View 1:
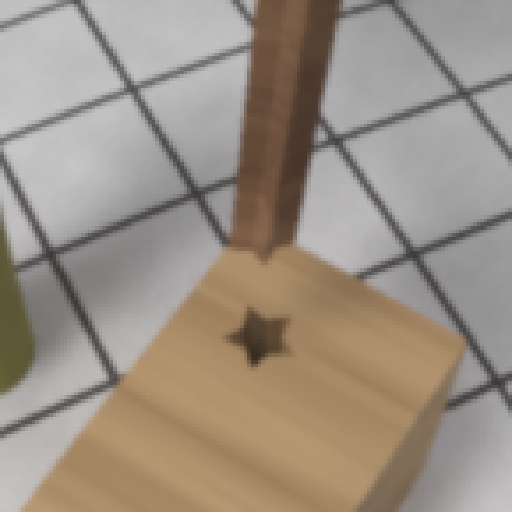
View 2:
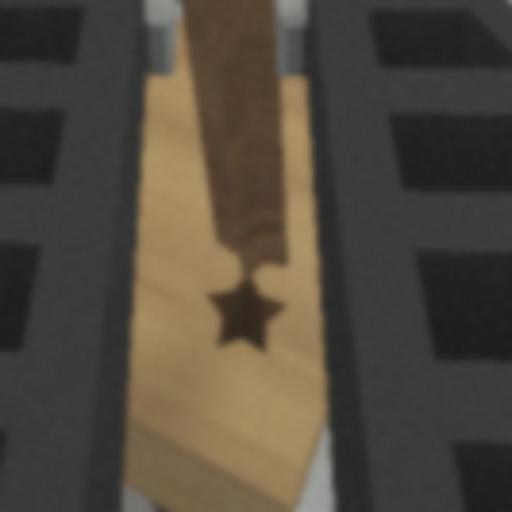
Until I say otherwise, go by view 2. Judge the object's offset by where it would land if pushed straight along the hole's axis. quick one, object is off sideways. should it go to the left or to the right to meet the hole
to the left

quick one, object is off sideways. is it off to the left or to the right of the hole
to the right

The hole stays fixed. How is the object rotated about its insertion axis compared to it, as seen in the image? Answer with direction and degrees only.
counterclockwise 24 degrees

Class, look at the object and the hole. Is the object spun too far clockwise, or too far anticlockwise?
anticlockwise

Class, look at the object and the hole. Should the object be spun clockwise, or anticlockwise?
clockwise

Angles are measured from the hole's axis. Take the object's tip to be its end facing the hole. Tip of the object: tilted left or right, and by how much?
Right by 4°

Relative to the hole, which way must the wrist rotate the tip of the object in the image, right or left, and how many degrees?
Left, 4 degrees

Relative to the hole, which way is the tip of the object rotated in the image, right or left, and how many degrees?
Right, 4 degrees
